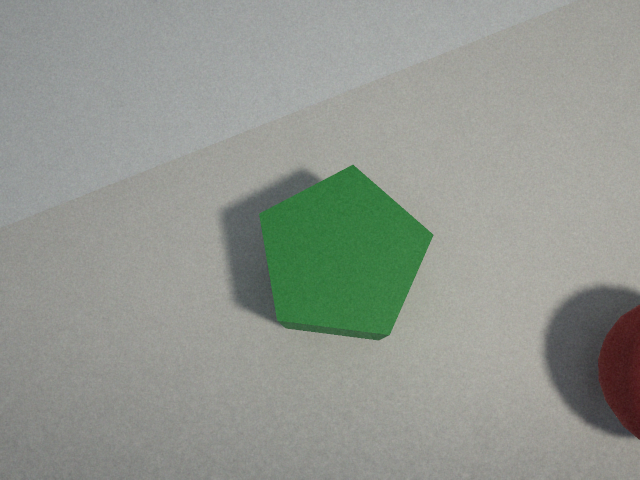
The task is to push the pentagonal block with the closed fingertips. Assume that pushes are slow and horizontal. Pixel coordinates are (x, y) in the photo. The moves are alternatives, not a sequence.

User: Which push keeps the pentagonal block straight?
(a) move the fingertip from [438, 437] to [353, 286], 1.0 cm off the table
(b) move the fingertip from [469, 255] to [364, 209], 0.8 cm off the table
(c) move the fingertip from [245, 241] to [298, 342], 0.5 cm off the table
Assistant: (a)

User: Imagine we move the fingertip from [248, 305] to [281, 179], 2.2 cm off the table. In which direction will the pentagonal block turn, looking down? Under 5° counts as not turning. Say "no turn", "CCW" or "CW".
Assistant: CW

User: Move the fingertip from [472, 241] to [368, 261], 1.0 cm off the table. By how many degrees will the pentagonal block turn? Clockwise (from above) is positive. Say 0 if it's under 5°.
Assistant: 0
